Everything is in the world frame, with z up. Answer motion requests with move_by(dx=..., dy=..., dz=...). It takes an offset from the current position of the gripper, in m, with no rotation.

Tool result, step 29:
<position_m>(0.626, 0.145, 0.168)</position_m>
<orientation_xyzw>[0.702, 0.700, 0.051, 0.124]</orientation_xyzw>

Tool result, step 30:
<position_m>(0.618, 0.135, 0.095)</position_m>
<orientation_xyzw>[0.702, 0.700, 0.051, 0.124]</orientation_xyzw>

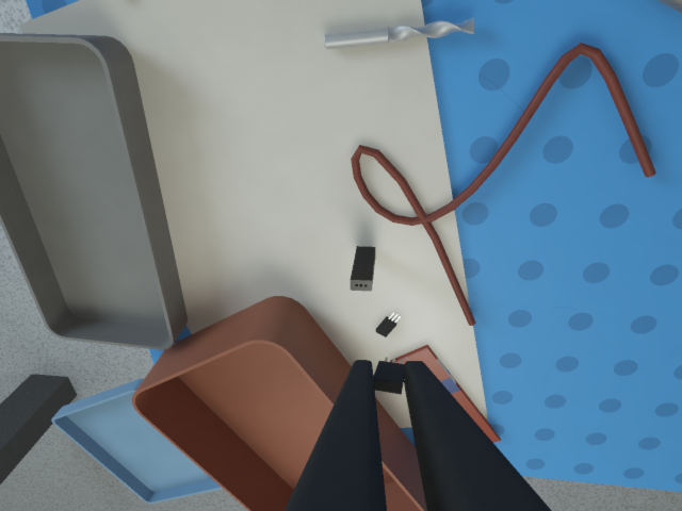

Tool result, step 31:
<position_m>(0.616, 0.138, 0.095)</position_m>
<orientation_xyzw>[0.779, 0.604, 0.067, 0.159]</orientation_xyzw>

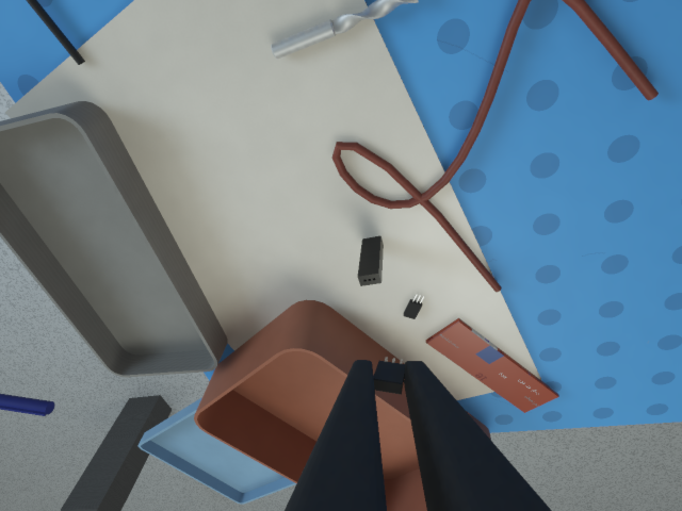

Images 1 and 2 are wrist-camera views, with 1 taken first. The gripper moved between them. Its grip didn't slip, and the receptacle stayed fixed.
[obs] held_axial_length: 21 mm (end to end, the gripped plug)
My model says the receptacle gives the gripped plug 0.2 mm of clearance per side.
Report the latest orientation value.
[0.779, 0.604, 0.067, 0.159]
